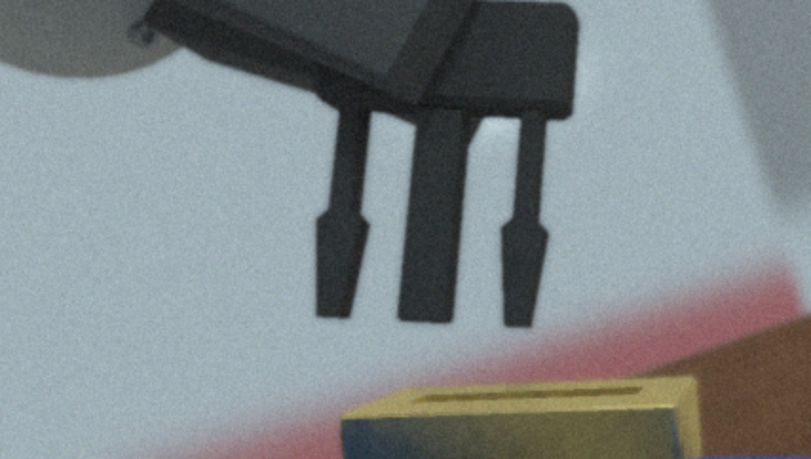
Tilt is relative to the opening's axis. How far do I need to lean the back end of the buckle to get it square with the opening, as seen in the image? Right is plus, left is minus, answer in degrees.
-8°
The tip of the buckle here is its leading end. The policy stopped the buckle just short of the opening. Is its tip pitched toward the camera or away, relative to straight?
Its tip is pitched toward the camera.
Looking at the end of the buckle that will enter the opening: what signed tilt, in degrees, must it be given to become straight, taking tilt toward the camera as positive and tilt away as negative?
-5°
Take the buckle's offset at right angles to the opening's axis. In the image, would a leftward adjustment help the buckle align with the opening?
No
